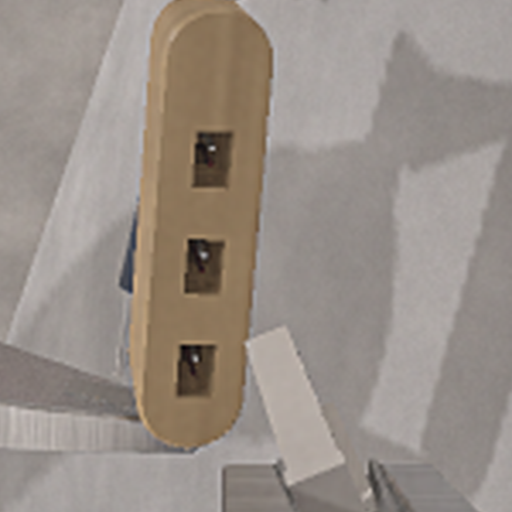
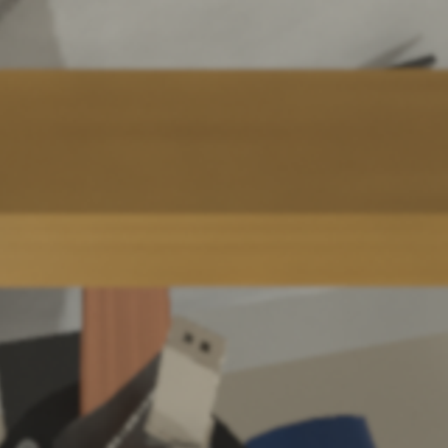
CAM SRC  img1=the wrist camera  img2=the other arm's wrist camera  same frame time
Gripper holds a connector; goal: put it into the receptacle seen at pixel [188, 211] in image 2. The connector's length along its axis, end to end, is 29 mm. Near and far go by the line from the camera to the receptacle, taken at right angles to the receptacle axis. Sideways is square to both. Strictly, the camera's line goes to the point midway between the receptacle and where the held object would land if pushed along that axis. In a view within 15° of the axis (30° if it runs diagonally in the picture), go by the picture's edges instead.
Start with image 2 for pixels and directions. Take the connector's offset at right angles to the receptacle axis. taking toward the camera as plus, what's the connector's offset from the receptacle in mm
-3.8 mm

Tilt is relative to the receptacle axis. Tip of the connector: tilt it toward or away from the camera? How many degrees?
Toward, 2°

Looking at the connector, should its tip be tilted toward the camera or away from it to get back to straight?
toward

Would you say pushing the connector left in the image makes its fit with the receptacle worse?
No

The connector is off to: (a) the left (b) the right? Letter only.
b
